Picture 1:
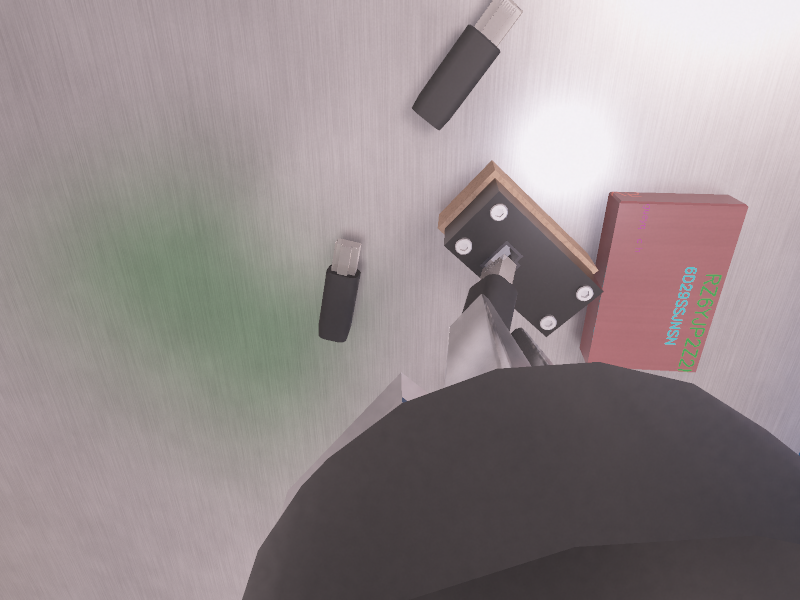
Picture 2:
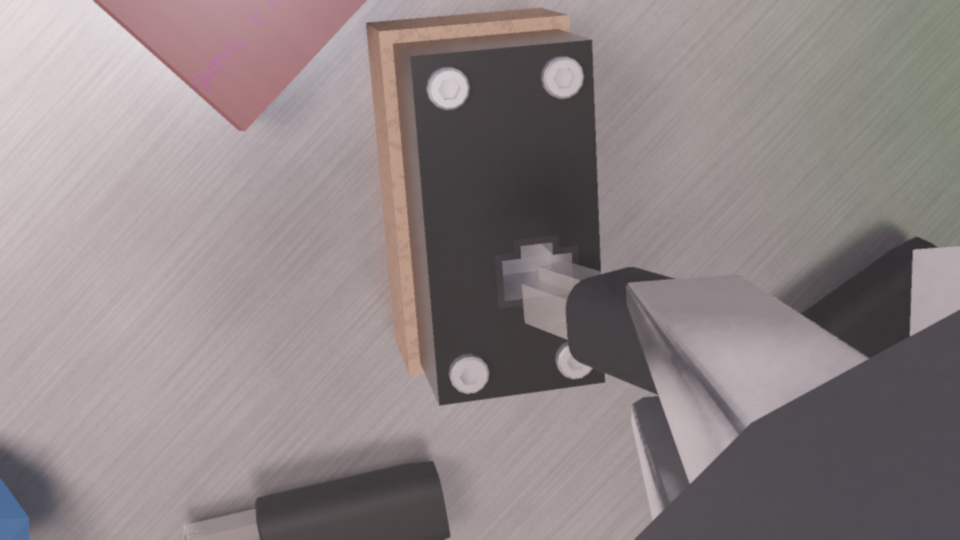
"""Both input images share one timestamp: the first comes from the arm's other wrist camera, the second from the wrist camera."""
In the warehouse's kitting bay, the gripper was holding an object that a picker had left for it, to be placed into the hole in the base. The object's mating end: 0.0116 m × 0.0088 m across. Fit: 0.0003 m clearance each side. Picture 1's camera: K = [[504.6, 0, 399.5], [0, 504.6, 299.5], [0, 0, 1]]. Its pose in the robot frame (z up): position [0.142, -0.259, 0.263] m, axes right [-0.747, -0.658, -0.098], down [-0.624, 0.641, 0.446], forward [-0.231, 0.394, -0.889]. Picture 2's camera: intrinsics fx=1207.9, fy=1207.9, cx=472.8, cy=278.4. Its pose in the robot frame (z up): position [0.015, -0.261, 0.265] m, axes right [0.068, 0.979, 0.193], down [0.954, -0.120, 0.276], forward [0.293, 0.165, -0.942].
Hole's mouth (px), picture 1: (501, 260)
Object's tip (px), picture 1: (499, 266)
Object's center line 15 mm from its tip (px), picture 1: (492, 291)
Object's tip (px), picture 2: (551, 295)
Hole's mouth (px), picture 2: (538, 276)
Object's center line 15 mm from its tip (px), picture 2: (607, 314)
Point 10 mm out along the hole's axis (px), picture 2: (553, 293)
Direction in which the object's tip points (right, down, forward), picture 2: [-0.52, -0.19, 0.84]
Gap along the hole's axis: 6.8 mm
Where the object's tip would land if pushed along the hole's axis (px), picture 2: (541, 283)
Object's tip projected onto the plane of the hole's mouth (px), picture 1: (498, 259)
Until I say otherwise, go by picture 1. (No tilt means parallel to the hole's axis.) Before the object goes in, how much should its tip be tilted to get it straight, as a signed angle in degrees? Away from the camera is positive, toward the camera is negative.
+13°
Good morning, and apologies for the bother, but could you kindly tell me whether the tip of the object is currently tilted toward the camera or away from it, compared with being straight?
Toward
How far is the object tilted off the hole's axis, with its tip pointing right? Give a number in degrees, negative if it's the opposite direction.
+16
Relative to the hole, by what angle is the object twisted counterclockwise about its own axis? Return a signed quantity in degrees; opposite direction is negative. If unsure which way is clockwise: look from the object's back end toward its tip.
+1
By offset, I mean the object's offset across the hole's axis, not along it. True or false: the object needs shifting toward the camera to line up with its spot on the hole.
False
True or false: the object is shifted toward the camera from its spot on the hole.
True
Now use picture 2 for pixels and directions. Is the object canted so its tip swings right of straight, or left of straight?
Left
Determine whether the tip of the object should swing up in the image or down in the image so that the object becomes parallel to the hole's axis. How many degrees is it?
Up, 3 degrees
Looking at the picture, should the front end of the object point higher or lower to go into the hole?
higher
